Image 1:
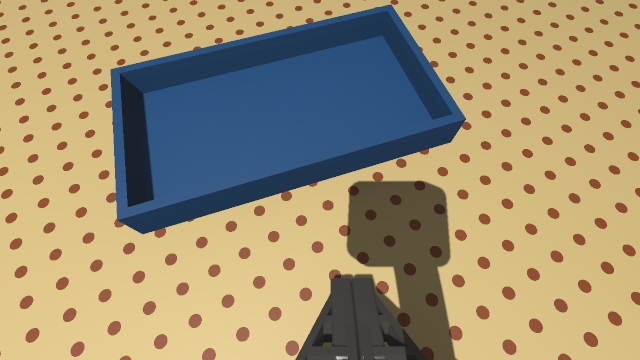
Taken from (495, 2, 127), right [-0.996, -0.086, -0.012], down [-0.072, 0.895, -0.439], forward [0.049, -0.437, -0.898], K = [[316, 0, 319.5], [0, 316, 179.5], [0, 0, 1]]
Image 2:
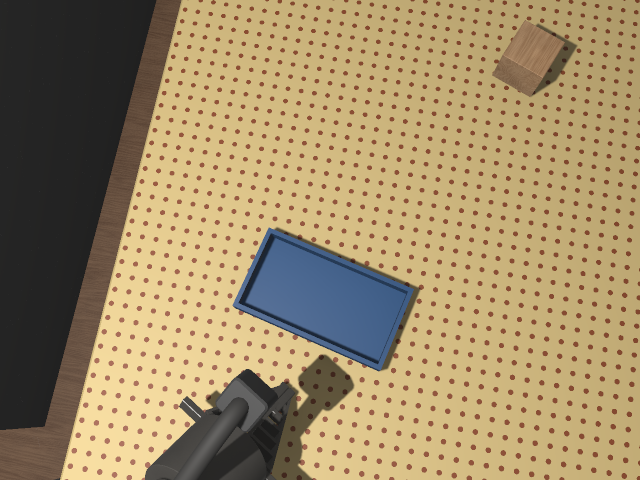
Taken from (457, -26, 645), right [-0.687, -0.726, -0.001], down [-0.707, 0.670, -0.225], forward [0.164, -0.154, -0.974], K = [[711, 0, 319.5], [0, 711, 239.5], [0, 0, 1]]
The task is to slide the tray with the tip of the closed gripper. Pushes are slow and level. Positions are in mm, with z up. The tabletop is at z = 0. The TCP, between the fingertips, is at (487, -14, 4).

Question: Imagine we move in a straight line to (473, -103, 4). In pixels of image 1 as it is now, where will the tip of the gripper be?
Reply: (387, 101)

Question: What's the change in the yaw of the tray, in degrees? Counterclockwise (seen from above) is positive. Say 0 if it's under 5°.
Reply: 23

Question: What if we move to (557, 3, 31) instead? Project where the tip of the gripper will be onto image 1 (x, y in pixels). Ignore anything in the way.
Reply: (105, 317)
